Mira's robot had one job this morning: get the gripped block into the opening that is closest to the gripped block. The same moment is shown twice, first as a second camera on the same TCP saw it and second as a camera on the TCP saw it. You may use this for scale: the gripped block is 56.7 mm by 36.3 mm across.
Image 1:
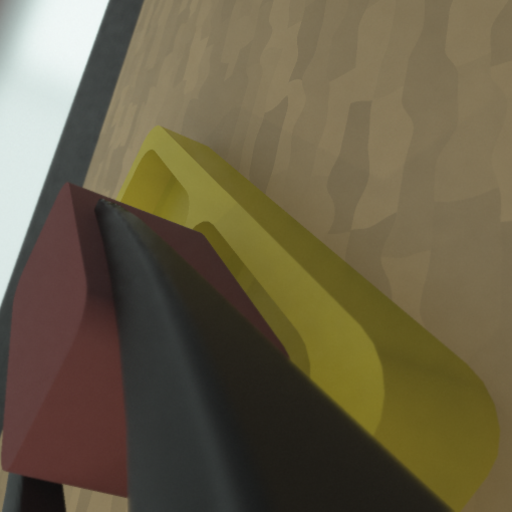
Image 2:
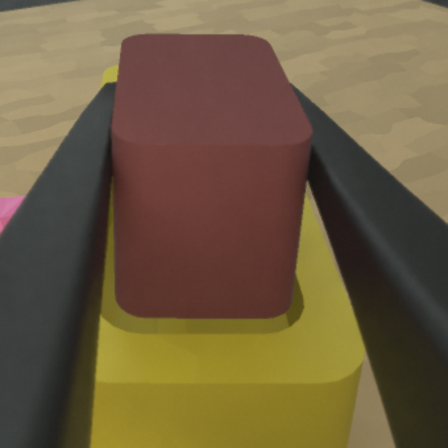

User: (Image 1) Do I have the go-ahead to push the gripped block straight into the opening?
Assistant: Yes. It's lined up and straight, so guide it straight in.
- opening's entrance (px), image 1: (203, 345)
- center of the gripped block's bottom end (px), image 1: (198, 346)
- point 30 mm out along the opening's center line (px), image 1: (85, 308)
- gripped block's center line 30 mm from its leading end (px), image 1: (78, 308)
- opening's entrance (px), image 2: (192, 231)
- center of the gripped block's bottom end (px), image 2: (196, 228)
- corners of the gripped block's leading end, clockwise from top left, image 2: (124, 165), (254, 166), (298, 319), (112, 318)
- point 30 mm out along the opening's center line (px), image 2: (196, 120)
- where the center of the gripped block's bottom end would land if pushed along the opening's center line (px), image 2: (195, 236)
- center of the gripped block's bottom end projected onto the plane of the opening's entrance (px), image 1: (207, 348)
